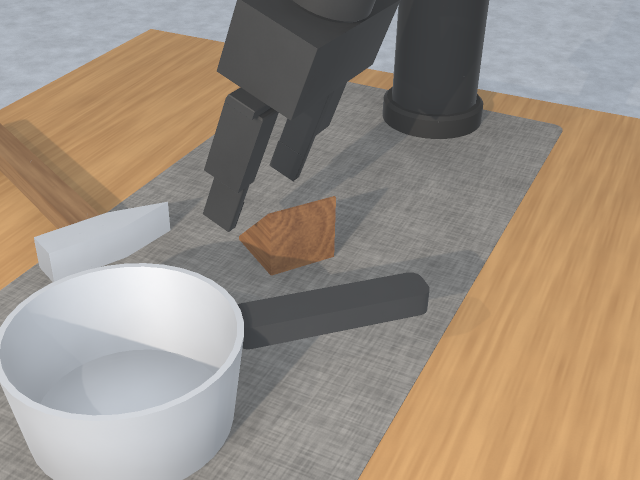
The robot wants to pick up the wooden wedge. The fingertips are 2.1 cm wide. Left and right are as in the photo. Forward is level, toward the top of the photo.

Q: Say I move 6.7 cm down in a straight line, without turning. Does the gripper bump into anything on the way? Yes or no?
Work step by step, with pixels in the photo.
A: Path of the gripper's tip: (253, 195) to (255, 278)
Height above the table: 4.7 cm to -2.0 cm
After 3.0 cm, a finger hits the wooden wedge at (293, 218).
Answer: Yes
